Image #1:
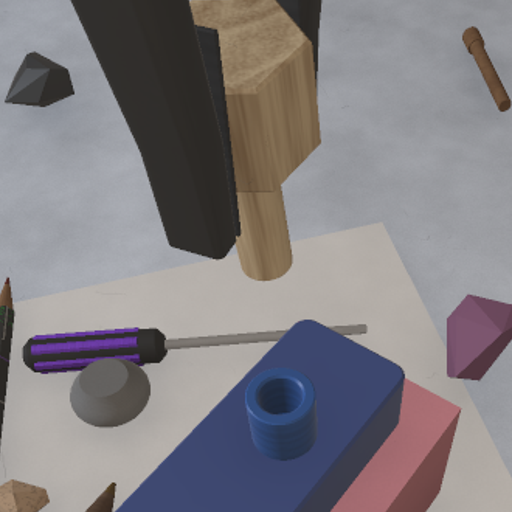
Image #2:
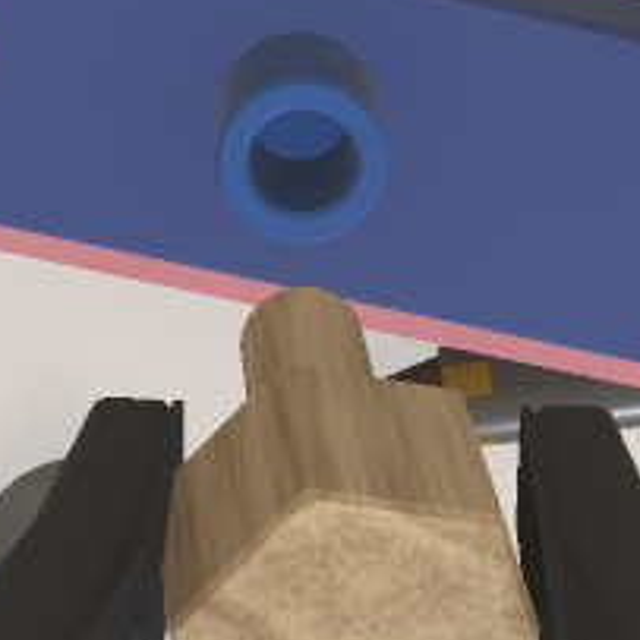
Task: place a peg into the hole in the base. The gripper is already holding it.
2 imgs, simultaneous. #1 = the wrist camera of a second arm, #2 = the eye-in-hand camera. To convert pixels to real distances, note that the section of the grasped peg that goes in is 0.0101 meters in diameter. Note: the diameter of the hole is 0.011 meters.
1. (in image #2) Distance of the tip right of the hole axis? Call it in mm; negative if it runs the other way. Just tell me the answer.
-1

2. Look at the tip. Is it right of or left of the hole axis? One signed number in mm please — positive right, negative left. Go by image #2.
-1

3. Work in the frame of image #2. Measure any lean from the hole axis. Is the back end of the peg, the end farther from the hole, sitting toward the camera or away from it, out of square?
Away from it

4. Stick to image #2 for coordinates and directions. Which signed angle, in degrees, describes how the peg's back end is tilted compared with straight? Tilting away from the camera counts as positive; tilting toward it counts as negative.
+2°

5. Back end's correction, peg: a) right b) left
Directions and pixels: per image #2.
b

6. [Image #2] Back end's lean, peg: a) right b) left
a

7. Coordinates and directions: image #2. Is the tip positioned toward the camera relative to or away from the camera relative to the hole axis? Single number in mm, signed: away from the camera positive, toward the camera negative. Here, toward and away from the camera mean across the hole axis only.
0
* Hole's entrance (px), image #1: (280, 394)
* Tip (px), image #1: (266, 261)
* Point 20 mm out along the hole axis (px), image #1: (273, 341)
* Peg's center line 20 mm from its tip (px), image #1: (249, 177)
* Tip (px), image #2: (301, 343)
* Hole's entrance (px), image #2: (302, 162)
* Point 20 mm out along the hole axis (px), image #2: (307, 237)
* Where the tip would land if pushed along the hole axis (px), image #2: (292, 162)
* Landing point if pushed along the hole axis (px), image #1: (281, 391)

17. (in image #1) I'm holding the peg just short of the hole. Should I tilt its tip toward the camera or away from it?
Toward the camera.

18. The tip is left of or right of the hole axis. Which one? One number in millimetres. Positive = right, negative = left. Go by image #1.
0
